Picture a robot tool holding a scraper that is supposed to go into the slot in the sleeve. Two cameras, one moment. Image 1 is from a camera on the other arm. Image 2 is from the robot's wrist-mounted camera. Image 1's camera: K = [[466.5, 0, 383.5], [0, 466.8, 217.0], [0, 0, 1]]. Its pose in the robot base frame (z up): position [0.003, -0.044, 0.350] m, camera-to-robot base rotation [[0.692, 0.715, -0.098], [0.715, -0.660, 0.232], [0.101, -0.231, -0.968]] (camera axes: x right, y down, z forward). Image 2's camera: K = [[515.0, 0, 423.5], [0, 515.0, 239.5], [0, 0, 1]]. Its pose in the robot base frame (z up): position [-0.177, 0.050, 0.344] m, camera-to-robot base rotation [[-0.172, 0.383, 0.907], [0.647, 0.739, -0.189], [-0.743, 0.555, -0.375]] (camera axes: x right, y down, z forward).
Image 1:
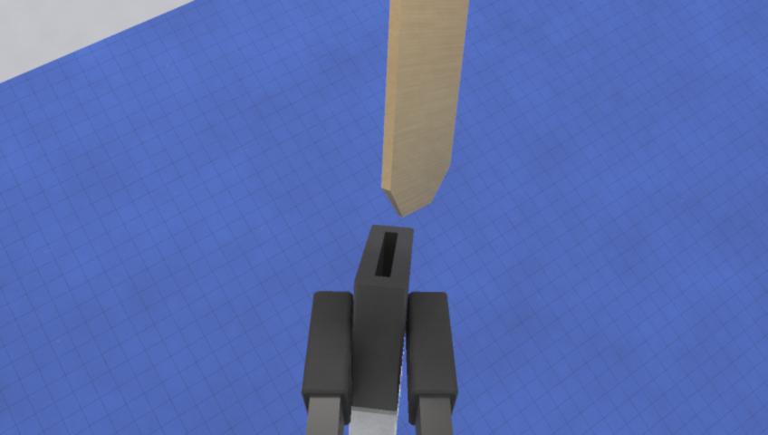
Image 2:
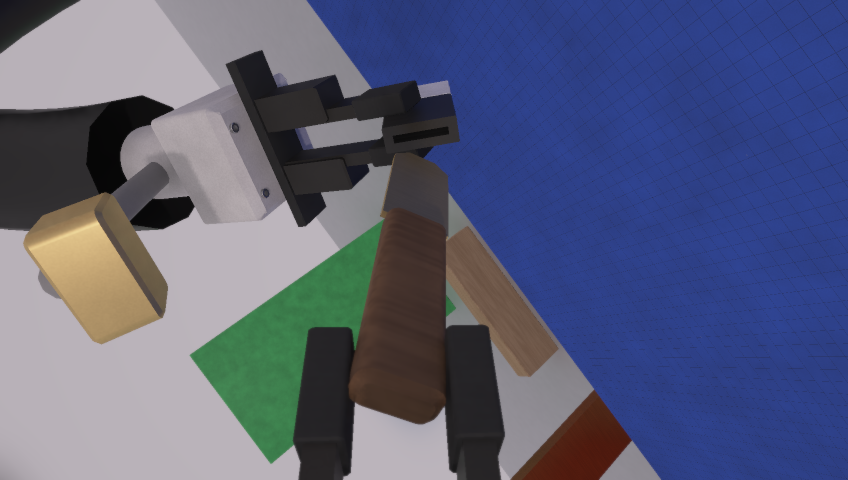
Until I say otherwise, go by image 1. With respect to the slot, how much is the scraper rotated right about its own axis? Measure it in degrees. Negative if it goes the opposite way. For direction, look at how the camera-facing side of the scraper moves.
-34

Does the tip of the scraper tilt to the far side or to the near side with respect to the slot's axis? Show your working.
Tip at (415, 209)
30 mm back along its center line: (427, 70)
If it were straight, that would be at (427, 69)
The difference has a component of 0.8 px to the near side
At about 0.49 px/mm, that's 0.8 / 0.49 = 1.6 mm
Its rear end leans asin(1.6 / 30) = 3° that way, so its tip points to the far side
So: Far side

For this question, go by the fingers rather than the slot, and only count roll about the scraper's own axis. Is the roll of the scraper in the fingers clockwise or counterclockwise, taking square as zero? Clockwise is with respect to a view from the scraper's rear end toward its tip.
Clockwise

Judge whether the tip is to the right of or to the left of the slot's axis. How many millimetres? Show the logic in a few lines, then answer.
Tip at (415, 209), slot at (387, 252)
Gap along the axis ≈ 11.8 mm
Pushed straight in, it lands at (411, 256)
Its miss has a component of 24.1 px right
Scale that way ≈ 4.26 px/mm
Offset = 24.1 / 4.26 = 5.7 mm
So: Right, 5.7 mm

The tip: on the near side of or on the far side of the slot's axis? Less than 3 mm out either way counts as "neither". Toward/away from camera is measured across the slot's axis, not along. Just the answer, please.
neither

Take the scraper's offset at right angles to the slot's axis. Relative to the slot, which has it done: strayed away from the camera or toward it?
toward
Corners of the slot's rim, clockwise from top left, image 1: (385, 231), (398, 232), (390, 277), (374, 275)
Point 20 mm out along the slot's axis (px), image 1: (392, 171)
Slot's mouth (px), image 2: (420, 135)
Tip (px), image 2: (421, 159)
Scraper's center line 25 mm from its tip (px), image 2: (418, 186)
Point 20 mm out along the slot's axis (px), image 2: (421, 153)
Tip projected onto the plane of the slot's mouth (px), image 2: (421, 148)
